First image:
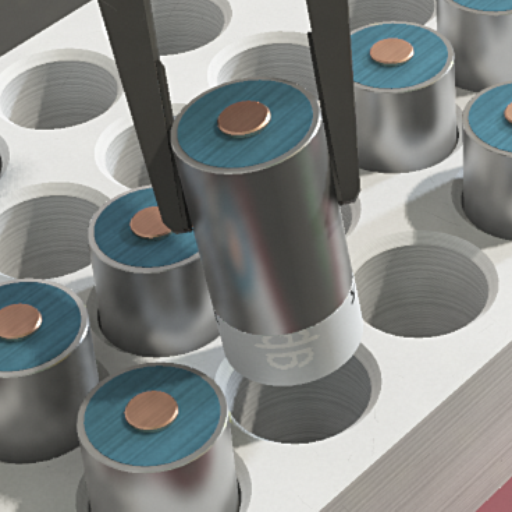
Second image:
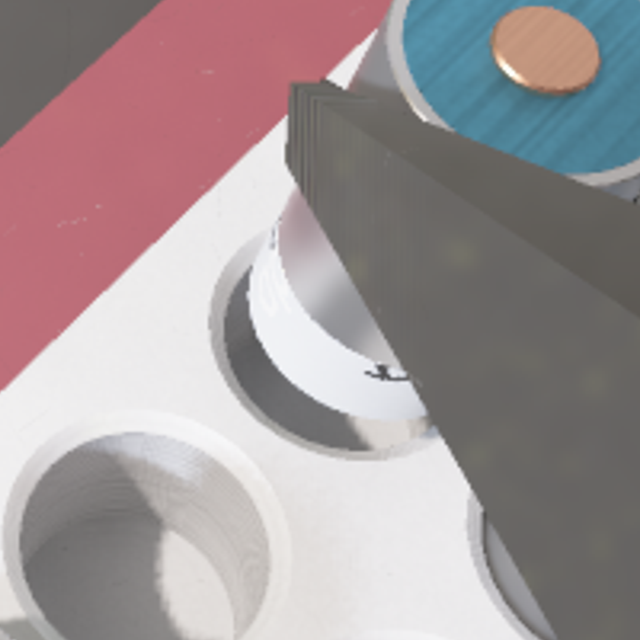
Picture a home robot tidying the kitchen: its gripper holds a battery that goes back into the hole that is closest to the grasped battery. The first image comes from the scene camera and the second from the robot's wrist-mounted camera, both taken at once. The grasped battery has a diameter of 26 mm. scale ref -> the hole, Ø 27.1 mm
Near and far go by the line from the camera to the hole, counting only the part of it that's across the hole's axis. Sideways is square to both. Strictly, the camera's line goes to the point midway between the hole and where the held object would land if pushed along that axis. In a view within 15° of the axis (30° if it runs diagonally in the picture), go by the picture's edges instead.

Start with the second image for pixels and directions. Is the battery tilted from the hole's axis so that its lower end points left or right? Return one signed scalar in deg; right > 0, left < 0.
-5
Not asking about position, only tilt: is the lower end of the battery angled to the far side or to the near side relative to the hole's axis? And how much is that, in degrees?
near side, 3°
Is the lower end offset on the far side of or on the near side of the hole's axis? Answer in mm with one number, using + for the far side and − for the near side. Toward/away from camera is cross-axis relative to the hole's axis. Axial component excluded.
-2
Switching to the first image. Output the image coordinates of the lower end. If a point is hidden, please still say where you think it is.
(293, 335)
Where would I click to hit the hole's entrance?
(297, 382)
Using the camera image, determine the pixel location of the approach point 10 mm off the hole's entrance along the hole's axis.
(293, 342)
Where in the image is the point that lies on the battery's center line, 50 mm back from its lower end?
(244, 122)
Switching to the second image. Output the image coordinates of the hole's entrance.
(346, 332)
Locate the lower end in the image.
(367, 311)
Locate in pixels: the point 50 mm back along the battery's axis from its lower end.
(541, 55)
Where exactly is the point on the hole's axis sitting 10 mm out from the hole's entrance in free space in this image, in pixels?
(364, 294)
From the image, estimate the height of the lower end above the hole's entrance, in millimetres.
10 mm
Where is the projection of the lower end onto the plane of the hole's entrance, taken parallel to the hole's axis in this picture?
(350, 348)
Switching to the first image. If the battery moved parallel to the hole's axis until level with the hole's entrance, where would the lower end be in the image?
(296, 375)
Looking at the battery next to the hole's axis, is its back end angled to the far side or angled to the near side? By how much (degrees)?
near side, 1°
